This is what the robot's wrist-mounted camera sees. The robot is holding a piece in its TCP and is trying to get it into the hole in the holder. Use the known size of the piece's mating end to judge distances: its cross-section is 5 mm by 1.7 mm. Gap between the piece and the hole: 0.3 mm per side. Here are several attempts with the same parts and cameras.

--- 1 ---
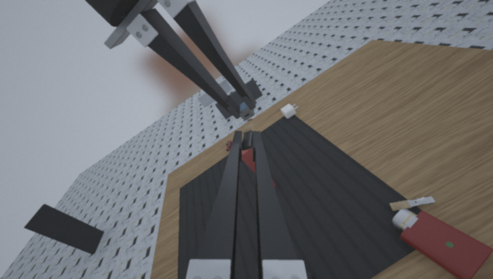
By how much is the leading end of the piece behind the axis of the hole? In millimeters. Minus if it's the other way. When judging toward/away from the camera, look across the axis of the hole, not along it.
-1.7
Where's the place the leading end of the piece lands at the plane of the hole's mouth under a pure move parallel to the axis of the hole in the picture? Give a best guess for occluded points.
(250, 114)

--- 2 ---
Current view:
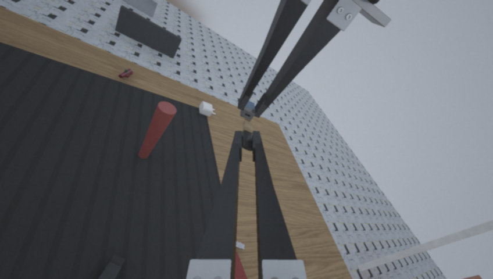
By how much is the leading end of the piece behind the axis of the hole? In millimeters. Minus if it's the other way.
-0.3
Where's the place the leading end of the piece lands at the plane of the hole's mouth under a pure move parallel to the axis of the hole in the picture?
(247, 115)

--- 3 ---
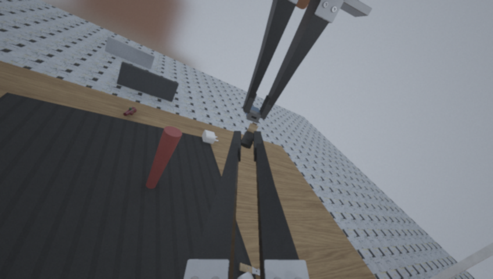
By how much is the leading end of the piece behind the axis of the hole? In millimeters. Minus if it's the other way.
1.8
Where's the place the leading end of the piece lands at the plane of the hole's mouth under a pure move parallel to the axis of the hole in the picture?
(253, 119)

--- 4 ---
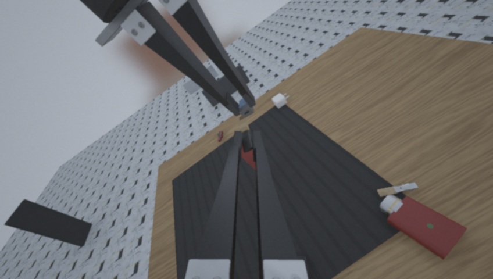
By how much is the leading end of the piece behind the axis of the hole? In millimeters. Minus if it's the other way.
-4.1
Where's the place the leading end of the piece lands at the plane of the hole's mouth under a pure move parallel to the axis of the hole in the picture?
(241, 109)

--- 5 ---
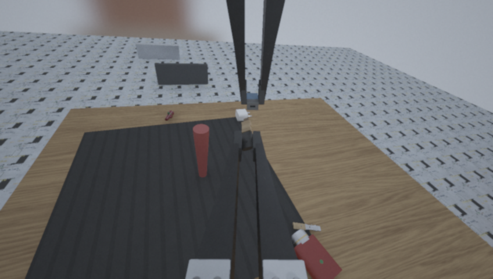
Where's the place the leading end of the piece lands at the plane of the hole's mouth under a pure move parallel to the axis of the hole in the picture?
(246, 106)

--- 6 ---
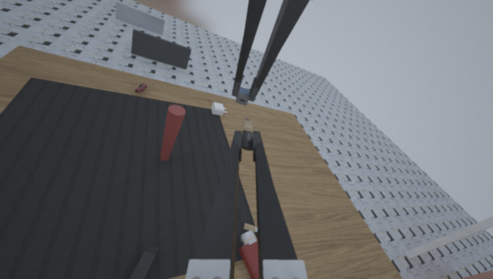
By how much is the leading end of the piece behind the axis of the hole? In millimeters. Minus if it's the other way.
4.4
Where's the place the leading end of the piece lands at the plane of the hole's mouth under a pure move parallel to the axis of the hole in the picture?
(247, 104)

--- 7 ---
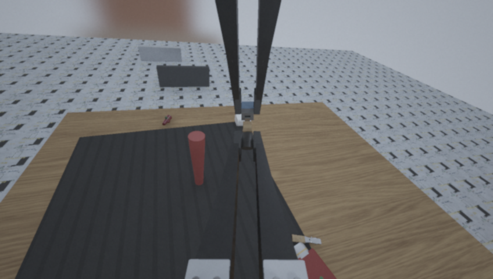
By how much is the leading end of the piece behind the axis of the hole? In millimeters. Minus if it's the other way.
0.0
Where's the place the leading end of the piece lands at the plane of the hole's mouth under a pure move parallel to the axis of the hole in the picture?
(247, 116)

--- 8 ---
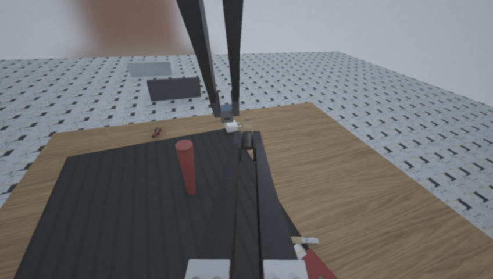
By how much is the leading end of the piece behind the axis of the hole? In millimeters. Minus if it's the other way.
-1.6
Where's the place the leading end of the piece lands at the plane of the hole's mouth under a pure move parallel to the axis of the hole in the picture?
(247, 117)
